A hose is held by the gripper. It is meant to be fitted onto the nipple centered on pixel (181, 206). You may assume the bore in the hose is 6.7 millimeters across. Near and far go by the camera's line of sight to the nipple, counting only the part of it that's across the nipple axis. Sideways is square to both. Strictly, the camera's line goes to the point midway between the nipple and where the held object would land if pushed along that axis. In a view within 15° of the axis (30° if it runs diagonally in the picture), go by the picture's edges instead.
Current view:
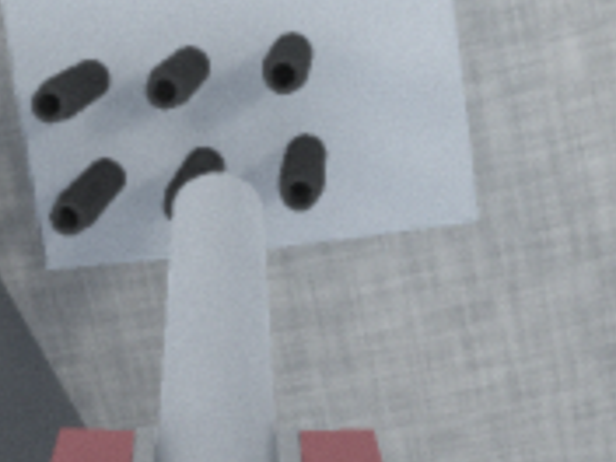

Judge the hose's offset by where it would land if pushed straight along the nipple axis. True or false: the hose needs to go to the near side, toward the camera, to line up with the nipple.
False
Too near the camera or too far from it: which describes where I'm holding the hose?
Too near the camera.
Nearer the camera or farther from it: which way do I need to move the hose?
Farther from it.
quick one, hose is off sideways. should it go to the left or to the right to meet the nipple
to the left
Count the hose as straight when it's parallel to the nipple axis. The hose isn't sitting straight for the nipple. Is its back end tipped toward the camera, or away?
Away
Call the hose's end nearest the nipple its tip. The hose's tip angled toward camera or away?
toward
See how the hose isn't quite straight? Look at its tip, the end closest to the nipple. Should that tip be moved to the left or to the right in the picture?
Right
